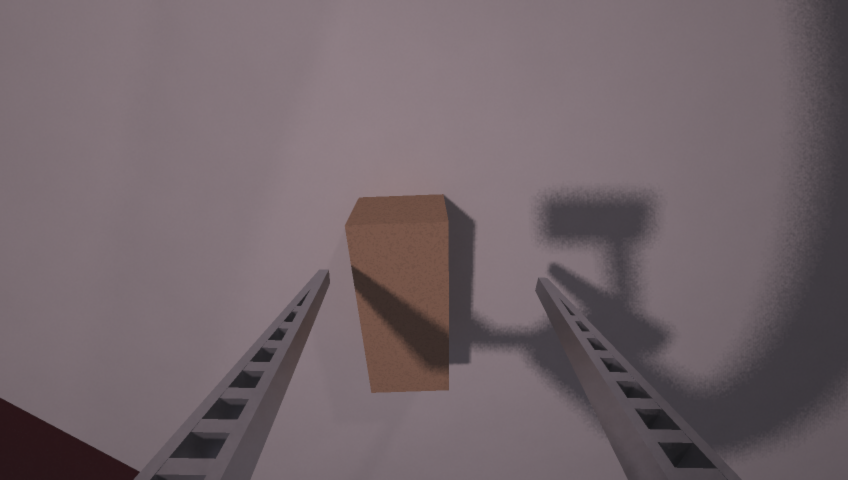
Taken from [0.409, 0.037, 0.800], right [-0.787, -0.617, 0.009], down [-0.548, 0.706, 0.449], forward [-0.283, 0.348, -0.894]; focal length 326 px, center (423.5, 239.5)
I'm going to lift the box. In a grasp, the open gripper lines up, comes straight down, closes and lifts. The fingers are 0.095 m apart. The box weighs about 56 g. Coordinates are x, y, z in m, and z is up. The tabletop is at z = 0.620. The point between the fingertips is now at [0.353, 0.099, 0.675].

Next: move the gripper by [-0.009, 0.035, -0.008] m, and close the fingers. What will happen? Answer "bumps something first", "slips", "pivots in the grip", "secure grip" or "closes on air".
closes on air

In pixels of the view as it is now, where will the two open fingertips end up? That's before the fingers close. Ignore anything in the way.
[314, 321] and [495, 327]

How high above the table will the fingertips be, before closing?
0.046 m
